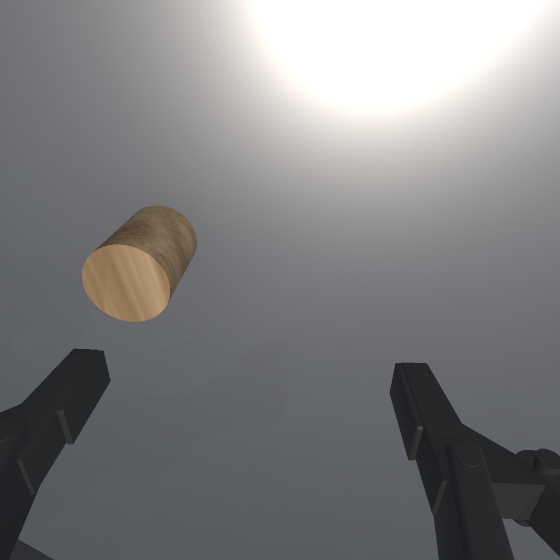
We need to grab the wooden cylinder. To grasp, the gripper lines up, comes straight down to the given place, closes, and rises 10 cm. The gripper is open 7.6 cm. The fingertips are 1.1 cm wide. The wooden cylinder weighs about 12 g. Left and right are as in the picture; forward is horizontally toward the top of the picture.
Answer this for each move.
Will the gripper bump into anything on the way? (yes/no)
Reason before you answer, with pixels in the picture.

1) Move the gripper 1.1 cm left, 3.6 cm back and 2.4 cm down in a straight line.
Path of the gripper's tip: [248, 371] to [229, 403]
Height above the table: 6.0 cm to 3.5 cm
Nothing is in the way.
Answer: no
